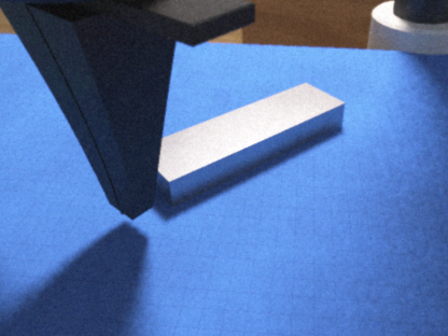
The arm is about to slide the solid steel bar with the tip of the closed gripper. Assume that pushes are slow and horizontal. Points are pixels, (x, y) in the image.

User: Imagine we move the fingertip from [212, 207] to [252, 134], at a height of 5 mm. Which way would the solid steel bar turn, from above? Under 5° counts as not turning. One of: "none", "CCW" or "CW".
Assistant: CW
